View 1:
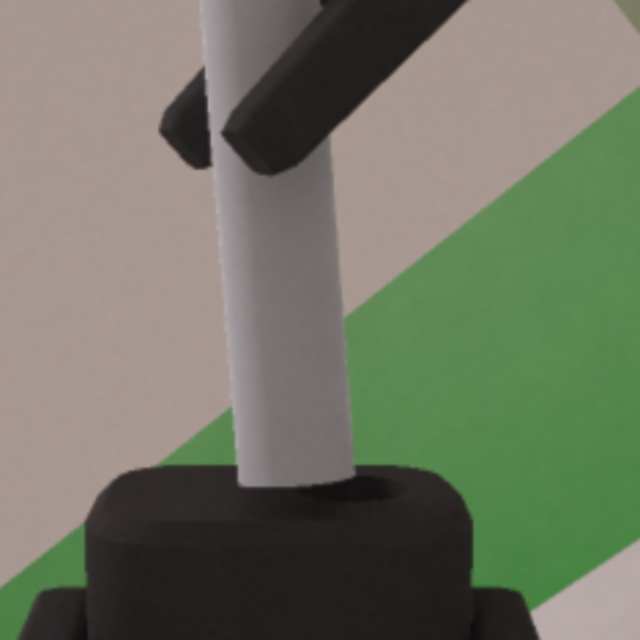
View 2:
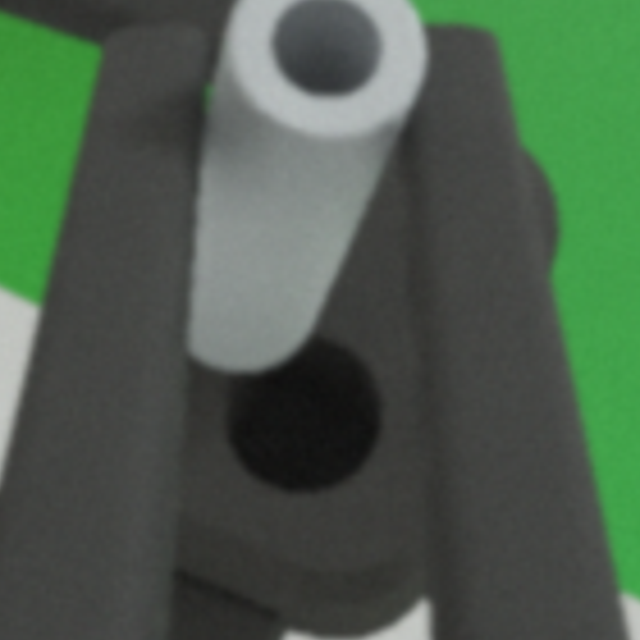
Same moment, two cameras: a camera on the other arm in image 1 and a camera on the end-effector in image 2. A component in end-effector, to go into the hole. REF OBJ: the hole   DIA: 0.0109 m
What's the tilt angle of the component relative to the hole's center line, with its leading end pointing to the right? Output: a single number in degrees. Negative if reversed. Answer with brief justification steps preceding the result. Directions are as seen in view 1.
Leading end at [296, 478]
30 mm back along its center line: [271, 145]
If it were straight, that would be at [297, 142]
The difference has a component of 27.1 px to the left
At about 11.36 px/mm, that's 27.1 / 11.36 = 2.4 mm
Its back end leans asin(2.4 / 30) = 5° that way, so its leading end points to the right
So: 5
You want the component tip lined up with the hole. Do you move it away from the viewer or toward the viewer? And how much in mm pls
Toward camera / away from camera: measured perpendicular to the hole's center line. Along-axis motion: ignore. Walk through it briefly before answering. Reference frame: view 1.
View 1: leading end at [296, 478], hole at [351, 488]
View 2: leading end at [240, 294], hole at [302, 413]
Let g be the gap along the axis, d the offset away from view 1's camera, and s the offset to the right in view 1
s ≈ -5.1 mm
In view 1 it looks 0.8 mm out along the axis: 0.97 g + 0.23 d = 0.8
In view 2 it looks -4.0 mm across the axis (right is positive): 0.89 d - 0.45 s = -4.0
Solving: g = 2.5 mm, d = -7.1 mm
So: 7.1 mm away
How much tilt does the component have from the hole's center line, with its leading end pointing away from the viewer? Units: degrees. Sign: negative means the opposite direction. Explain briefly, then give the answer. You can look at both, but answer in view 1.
If it were straight, the component would be seen about 77° from end-on
It's seen about 83° from end-on
Its back end leans 83 - 77 = 6° away from the viewer, so its leading end points toward the viewer
So: -6
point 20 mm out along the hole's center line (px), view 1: [353, 278]
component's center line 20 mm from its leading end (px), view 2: [272, 200]
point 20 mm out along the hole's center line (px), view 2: [299, 339]
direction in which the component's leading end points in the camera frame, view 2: [-0.12, 0.46, 0.88]
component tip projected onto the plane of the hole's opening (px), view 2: [241, 303]
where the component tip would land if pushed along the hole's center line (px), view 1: [296, 505]
